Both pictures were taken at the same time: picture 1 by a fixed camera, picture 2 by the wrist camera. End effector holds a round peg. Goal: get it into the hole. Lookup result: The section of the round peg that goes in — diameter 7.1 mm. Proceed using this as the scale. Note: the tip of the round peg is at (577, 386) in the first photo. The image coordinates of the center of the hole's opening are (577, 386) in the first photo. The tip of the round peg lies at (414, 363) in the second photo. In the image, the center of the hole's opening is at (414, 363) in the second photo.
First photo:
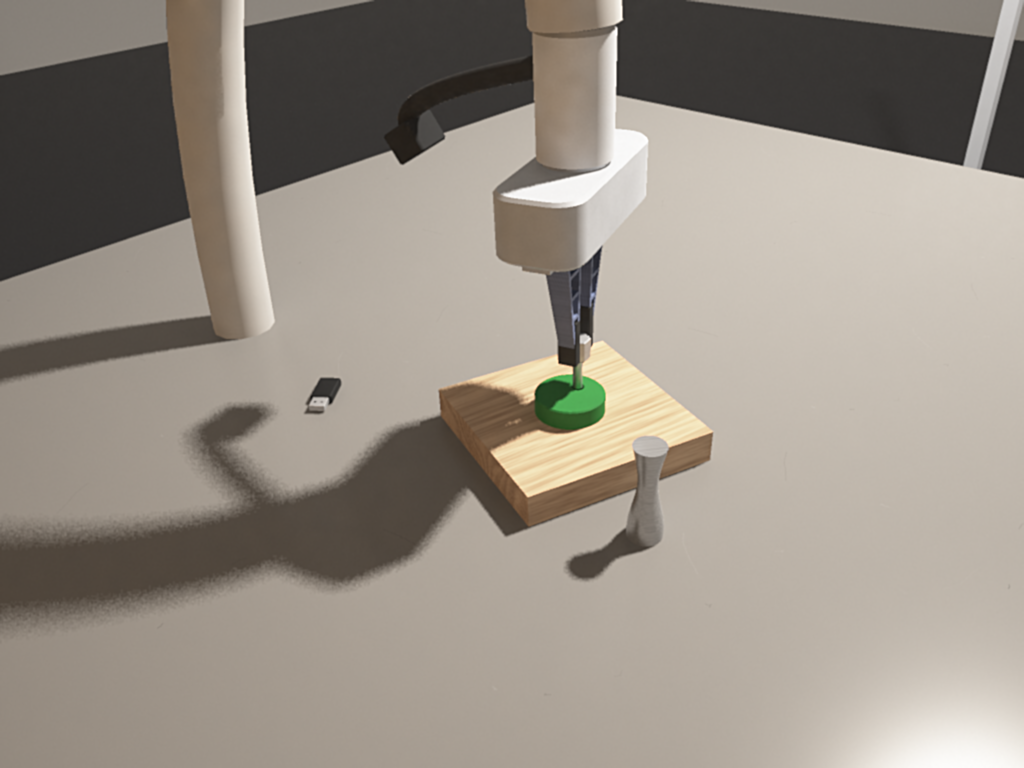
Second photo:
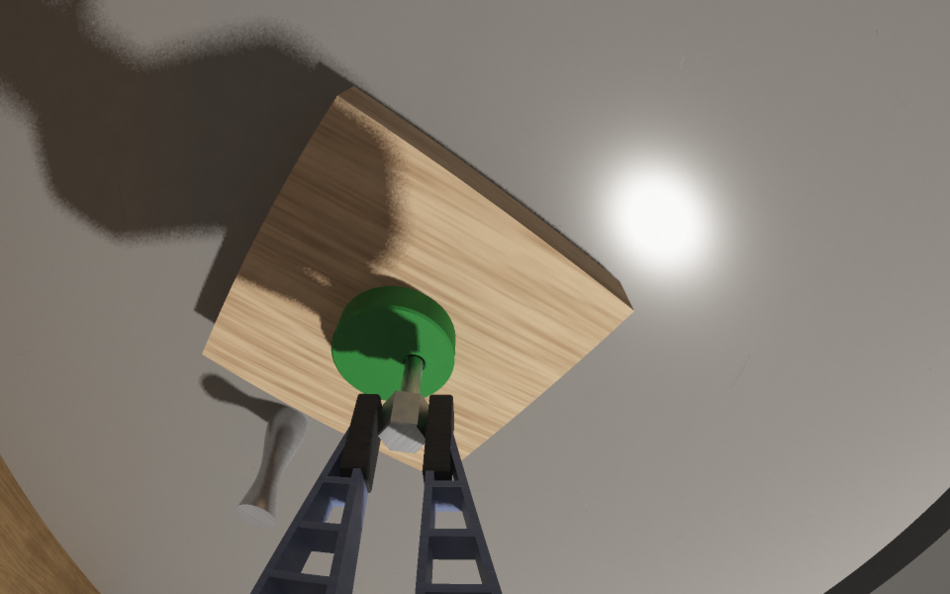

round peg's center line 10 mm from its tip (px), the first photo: (577, 374)
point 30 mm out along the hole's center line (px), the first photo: (578, 349)
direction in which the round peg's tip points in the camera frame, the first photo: [0.03, 0.84, 0.54]
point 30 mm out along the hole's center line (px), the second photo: (406, 419)
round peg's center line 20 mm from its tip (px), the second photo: (408, 398)
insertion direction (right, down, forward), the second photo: [0.00, -0.54, 0.84]
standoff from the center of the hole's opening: 0 mm
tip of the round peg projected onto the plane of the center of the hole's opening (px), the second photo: (414, 363)
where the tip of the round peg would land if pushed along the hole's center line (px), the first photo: (577, 386)
